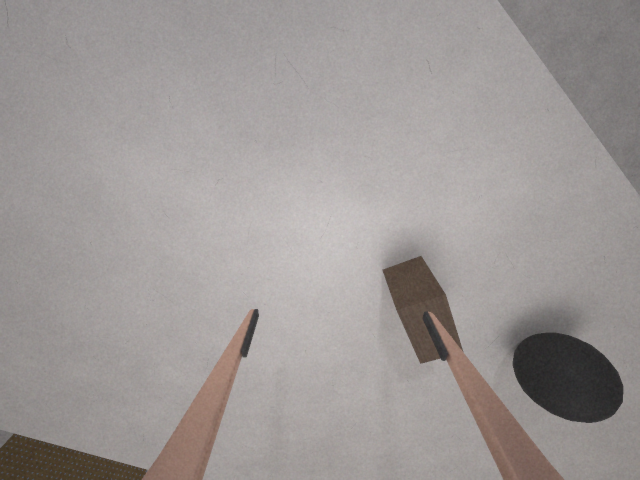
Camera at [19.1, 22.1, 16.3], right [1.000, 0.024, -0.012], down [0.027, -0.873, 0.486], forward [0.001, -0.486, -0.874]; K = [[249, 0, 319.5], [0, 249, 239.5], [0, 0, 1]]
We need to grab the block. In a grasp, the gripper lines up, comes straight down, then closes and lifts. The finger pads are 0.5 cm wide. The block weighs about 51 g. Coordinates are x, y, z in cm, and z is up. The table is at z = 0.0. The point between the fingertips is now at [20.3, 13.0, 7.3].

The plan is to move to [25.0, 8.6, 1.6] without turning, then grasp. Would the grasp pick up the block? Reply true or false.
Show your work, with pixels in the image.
Open fingertips: [341, 299] and [445, 301]
Their height above the table: 1.6 cm
Way in: clear.
The fingers overlap it by 2.9 cm from their tips.
Width at the pads: 3.6 cm
Once gripped, the pads press on it about 25° from head-on.
Weight: about 51 g
Center of mass: [420, 308], 0.2 cm horizontally from the middle of where it's gripped
The pads can hold that.
Answer: true
